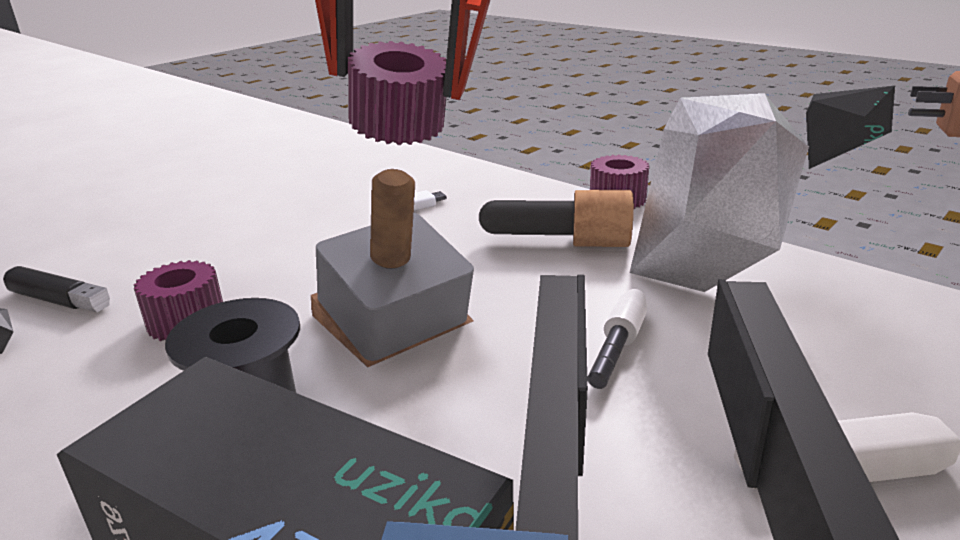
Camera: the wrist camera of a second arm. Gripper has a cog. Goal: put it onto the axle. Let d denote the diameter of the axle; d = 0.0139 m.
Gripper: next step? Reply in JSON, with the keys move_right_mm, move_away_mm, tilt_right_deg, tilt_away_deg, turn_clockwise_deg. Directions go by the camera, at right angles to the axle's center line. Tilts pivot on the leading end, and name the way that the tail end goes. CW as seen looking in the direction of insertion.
{"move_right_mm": 0.0, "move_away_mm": 0.2, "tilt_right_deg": 0, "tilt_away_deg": 0, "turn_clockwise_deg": 0}

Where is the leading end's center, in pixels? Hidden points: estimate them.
[396, 121]

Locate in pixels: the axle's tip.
[393, 177]

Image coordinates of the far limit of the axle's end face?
[394, 168]

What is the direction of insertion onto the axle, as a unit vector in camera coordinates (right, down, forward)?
[-0.11, 0.77, 0.63]

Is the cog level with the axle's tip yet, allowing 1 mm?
no

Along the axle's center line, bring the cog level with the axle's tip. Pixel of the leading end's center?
[393, 177]
